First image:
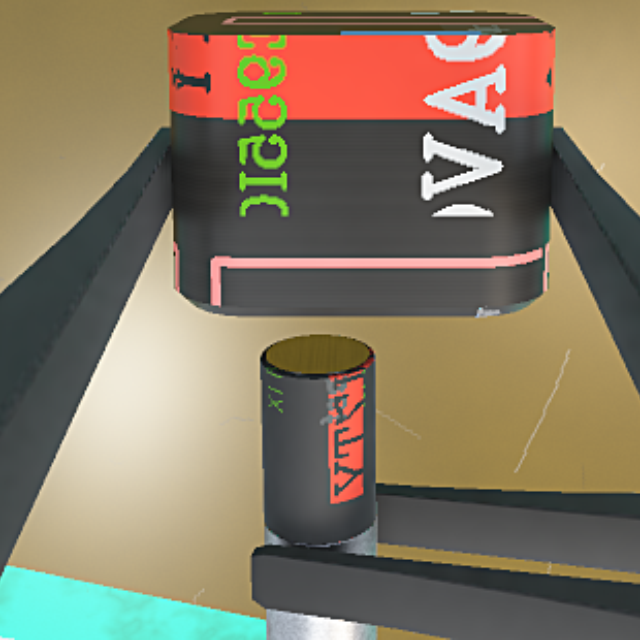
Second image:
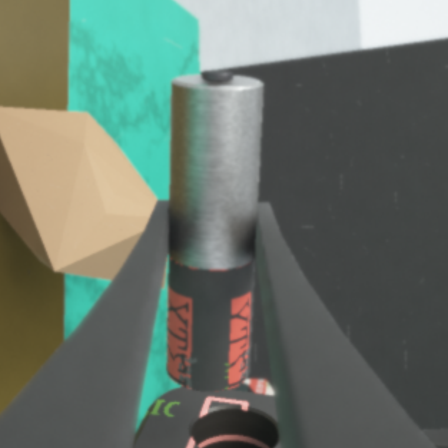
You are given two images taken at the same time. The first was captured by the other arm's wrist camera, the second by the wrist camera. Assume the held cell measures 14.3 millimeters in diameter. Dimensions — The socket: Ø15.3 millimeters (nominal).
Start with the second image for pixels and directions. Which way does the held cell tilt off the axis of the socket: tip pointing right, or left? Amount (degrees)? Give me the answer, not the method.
0°

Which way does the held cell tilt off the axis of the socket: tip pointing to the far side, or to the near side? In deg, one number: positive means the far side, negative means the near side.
1
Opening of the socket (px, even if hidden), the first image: x=309, y=279
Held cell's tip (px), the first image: x=317, y=353
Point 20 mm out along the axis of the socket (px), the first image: x=310, y=438
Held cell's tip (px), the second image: x=207, y=370
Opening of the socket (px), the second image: x=235, y=430
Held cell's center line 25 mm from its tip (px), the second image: x=212, y=233
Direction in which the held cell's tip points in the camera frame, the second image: [-0.03, 0.97, 0.26]
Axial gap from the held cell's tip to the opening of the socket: 11.2 mm
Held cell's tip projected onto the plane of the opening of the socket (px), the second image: x=206, y=428
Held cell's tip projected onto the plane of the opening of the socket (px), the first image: x=317, y=266

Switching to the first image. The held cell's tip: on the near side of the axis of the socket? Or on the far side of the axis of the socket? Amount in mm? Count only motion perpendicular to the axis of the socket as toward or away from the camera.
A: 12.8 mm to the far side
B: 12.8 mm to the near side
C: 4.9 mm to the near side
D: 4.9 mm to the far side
D

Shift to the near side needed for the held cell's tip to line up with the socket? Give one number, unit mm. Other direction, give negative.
4.9

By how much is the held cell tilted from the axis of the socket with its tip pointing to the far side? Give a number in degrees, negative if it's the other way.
1

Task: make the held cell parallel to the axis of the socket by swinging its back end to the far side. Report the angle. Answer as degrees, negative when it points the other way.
1
